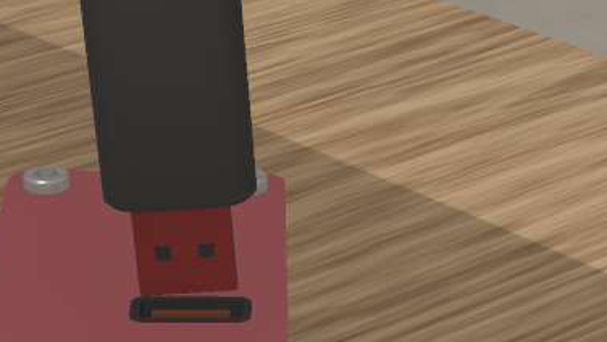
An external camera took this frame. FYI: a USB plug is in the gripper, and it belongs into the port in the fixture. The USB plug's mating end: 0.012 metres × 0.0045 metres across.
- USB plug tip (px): (189, 286)
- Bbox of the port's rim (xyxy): [138, 300, 242, 318]
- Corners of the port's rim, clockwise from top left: (140, 300), (242, 300), (241, 318), (138, 318)
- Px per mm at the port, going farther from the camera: 3.5
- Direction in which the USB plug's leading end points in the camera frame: [0.03, 0.88, 0.47]
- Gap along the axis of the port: 3.2 mm
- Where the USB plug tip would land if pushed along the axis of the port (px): (190, 309)
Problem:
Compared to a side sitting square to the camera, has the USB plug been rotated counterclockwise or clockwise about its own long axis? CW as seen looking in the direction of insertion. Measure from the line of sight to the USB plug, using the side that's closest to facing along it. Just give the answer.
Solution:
Clockwise
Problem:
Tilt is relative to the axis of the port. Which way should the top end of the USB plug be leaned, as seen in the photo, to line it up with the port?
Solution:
Right
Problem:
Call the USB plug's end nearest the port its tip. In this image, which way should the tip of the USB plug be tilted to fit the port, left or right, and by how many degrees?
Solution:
Left, 4 degrees
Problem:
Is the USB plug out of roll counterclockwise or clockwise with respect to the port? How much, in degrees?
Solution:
0 degrees
